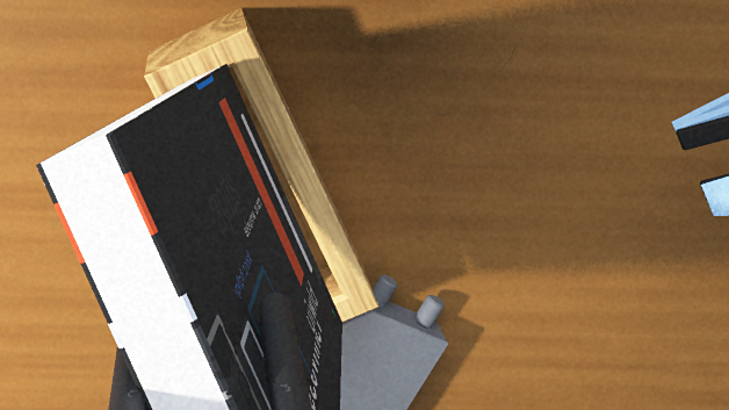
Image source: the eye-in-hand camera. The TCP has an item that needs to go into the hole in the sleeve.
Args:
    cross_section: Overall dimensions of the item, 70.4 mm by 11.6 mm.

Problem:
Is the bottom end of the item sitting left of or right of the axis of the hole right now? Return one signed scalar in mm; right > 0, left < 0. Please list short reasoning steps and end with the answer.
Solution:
Leading end at (263, 201), hole at (266, 197)
Gap along the axis ≈ 11.1 mm
Pushed straight in, it lands at (260, 183)
Its miss has a component of 4.0 px left
Scale that way ≈ 3.8 px/mm
Offset = 4.0 / 3.8 = 1.1 mm
=> -1.1
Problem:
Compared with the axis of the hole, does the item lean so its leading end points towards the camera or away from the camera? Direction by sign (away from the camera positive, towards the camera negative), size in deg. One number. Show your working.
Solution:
Leading end at (263, 201)
50 mm back along its center line: (236, 266)
If it were straight, that would be at (286, 312)
The difference has a component of 49.3 px towards the camera
At about 4.64 px/mm, that's 49.3 / 4.64 = 10.6 mm
Its tail end leans asin(10.6 / 50) = 12° that way, so its leading end points away from the camera
=> +12
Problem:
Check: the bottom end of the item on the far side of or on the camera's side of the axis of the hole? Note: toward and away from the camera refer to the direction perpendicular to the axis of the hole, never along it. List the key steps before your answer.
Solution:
Leading end at (263, 201), hole at (266, 197)
Gap along the axis ≈ 11.1 mm
Pushed straight in, it lands at (260, 183)
Its miss has a component of 15.1 px towards the camera
Scale that way ≈ 3.49 px/mm
Offset = 15.1 / 3.49 = 4.3 mm
=> Camera's side
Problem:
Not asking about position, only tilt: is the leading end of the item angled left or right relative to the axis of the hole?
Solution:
Right
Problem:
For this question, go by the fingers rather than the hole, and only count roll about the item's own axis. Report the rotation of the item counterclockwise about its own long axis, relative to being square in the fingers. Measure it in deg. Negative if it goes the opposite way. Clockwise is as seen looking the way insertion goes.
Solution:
+23
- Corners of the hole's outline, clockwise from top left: (184, 90), (232, 68), (343, 296), (298, 315)
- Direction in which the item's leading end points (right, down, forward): [0.18, -0.10, 0.98]
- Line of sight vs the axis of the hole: 25°
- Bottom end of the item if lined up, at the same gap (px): (270, 215)
